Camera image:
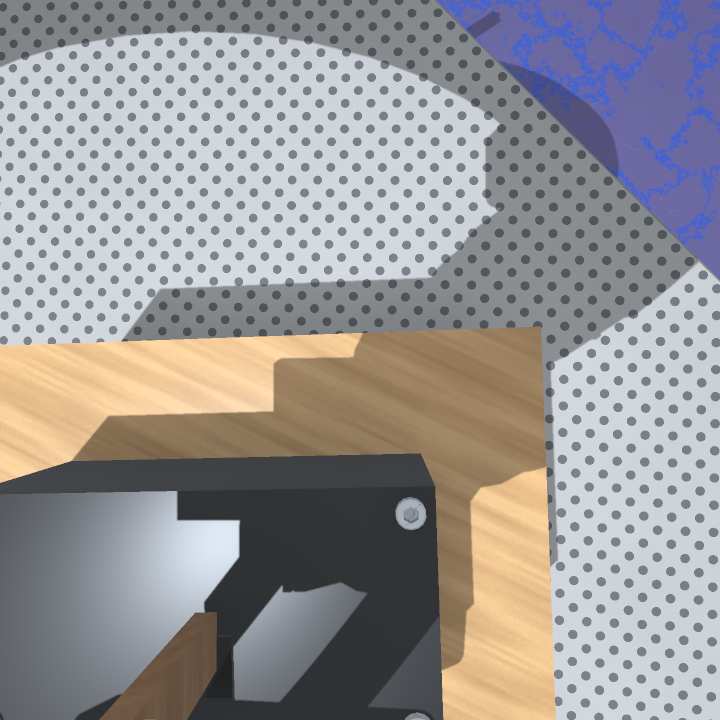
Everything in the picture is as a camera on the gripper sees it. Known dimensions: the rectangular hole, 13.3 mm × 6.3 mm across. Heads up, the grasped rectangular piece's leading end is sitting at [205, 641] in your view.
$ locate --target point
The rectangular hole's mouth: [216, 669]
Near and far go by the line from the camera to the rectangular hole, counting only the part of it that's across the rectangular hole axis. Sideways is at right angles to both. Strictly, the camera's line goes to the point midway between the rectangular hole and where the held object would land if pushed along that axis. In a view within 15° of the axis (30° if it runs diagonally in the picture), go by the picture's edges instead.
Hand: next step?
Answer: Swing the grasped rectangular piece's tail end 7.3° away from the viewer, pivoting on its tip. Move the grasped rectangular piece 5 mm to the right and 6 mm away from the viewer. Then slide it straight in.
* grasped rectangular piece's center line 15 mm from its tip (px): [177, 679]
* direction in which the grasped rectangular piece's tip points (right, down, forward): [0.01, 0.14, 0.99]
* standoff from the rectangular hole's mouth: 3 mm
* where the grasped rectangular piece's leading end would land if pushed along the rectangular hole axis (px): [211, 633]
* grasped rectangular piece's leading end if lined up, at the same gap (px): [211, 679]
